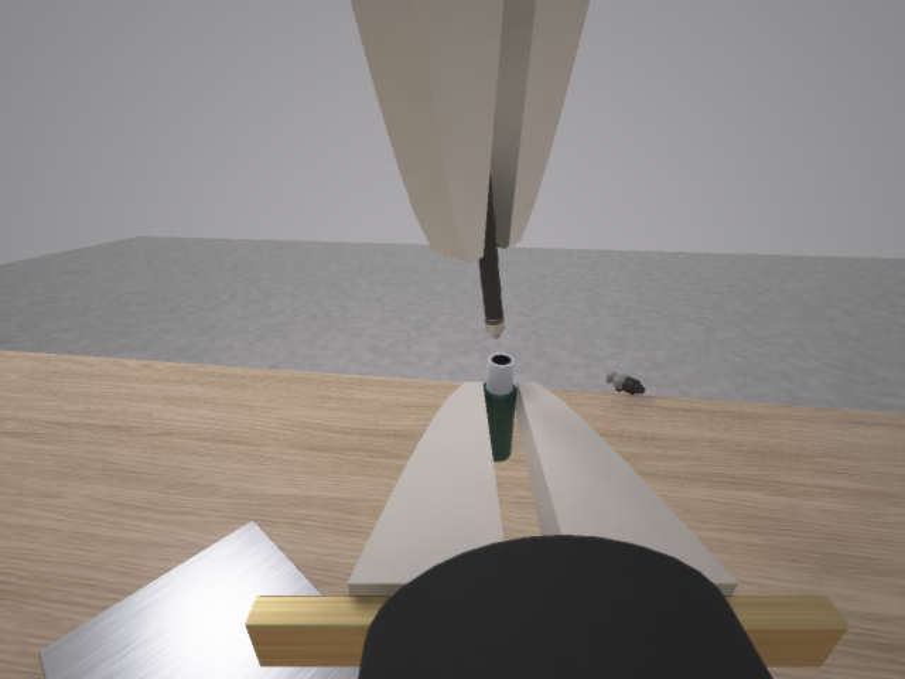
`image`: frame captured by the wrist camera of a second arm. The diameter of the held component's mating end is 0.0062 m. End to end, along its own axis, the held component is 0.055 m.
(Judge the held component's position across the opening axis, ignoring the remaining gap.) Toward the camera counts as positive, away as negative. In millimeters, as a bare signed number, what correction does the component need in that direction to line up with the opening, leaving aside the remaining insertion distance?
-3.3
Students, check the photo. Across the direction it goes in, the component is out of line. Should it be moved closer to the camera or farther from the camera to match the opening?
Farther
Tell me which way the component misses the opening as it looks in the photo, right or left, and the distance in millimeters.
Left, 2.2 millimeters
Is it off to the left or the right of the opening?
left
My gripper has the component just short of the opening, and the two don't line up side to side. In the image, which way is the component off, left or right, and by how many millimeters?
Left, 2.2 mm
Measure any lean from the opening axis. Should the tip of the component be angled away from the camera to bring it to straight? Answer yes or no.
no
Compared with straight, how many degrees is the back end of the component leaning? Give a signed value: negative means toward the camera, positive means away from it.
-11°
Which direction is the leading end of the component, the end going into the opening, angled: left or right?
right
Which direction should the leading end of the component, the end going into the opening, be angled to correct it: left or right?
left
